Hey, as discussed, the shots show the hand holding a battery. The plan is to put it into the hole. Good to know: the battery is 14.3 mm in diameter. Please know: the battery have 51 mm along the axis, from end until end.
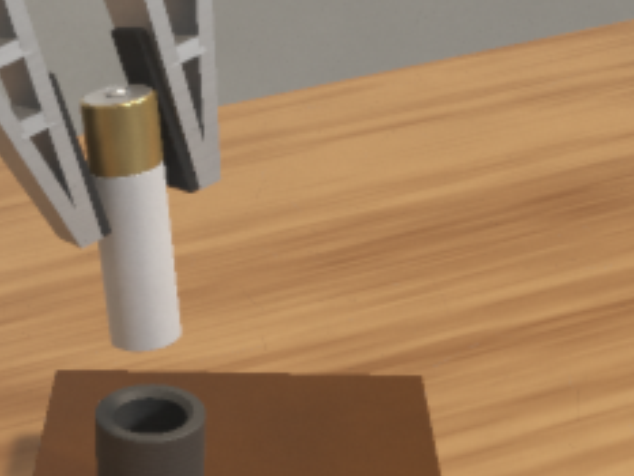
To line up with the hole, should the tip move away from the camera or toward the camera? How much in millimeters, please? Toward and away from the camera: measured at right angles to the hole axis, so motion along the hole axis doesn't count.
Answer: Toward, 2 mm
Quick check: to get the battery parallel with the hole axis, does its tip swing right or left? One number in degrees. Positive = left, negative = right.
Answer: 6
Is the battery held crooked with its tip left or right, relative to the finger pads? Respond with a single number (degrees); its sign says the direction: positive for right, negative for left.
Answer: -11
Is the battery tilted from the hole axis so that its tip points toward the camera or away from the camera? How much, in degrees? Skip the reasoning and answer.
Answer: Toward, 5 degrees
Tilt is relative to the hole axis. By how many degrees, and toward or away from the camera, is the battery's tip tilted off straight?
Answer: 5 degrees, toward the camera.
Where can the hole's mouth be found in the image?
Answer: x=150, y=411
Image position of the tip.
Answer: x=145, y=338
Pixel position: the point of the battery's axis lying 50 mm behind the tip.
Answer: x=117, y=94
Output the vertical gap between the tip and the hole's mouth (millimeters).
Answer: 16 mm
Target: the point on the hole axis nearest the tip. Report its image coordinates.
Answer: x=150, y=341
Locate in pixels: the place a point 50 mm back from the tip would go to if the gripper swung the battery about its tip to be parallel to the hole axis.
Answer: x=145, y=98
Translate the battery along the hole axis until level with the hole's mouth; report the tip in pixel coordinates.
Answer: x=145, y=406
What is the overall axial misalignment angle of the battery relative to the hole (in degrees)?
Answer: 8 degrees
